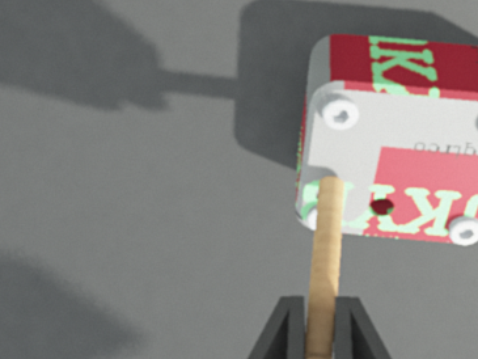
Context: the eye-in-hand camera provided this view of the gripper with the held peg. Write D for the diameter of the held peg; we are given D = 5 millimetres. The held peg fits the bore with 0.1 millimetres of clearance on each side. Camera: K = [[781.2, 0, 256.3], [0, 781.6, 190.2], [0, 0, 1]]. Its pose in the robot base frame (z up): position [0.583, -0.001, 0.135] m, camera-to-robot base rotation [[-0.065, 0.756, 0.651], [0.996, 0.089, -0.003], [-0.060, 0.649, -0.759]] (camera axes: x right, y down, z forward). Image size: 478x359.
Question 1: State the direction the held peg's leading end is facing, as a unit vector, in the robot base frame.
[-0.31, 0.04, -0.95]

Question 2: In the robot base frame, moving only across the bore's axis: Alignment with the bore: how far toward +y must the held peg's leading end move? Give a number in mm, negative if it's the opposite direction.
10.7

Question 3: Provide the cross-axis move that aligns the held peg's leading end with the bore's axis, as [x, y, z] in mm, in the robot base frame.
[6.2, 10.7, 0.0]

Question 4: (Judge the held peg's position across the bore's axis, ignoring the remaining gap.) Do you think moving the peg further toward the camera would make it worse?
Yes

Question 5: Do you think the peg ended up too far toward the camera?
Yes

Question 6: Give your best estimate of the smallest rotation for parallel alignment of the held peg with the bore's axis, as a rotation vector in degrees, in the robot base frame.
[-2, -18, 0]

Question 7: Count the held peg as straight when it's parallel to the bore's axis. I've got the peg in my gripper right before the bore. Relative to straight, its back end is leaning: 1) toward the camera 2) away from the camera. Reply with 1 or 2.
2

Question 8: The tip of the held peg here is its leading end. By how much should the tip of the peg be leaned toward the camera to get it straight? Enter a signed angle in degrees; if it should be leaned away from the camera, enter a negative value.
-17°

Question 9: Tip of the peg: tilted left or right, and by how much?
Right by 6°

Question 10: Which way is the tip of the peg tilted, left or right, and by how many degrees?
Right, 6 degrees
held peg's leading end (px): (331, 181)
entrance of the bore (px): (381, 207)
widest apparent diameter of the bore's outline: 27 px
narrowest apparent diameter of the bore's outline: 20 px
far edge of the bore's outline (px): (381, 217)
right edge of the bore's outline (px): (394, 206)
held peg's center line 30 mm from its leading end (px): (320, 326)
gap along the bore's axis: 0.7 mm
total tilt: 18 degrees
